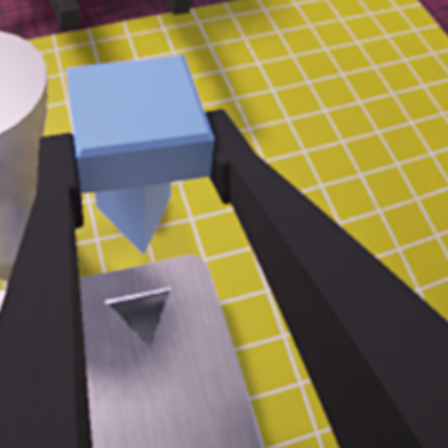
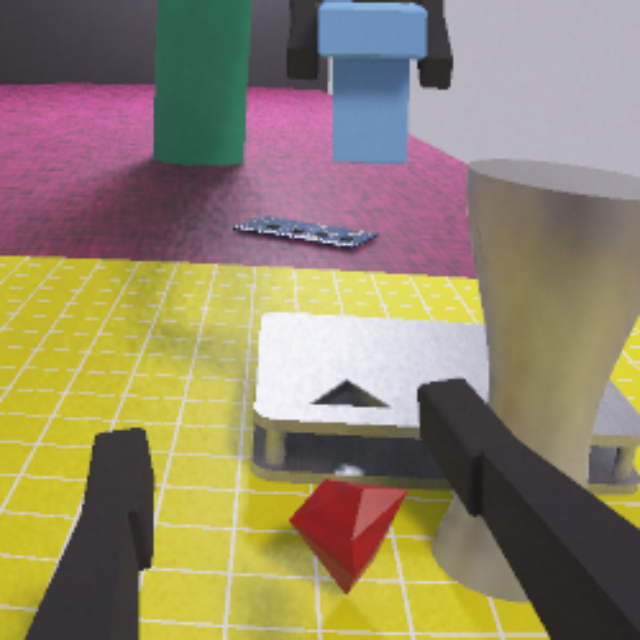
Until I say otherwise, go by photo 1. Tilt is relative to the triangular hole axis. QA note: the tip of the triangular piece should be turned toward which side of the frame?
Right
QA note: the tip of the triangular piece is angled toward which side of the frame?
Left
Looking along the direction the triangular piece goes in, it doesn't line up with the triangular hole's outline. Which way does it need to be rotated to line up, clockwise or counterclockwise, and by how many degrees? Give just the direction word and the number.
counterclockwise 3
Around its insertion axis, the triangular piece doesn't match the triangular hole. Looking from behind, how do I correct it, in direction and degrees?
Counter-clockwise by 3°
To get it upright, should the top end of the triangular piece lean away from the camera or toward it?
toward
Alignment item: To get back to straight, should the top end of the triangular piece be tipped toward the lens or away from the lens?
The top end should be tipped 4° toward the lens.
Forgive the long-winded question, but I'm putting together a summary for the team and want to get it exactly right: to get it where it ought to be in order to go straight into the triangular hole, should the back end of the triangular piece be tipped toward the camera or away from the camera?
Toward
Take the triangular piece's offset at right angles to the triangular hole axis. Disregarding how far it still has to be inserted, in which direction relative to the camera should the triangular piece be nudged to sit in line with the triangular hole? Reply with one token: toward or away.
away
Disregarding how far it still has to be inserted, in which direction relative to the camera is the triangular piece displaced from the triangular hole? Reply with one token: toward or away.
toward
